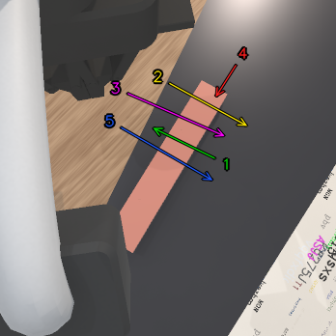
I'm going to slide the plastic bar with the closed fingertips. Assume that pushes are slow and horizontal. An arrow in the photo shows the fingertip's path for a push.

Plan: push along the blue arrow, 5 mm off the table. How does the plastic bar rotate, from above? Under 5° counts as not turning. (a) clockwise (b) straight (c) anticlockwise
a
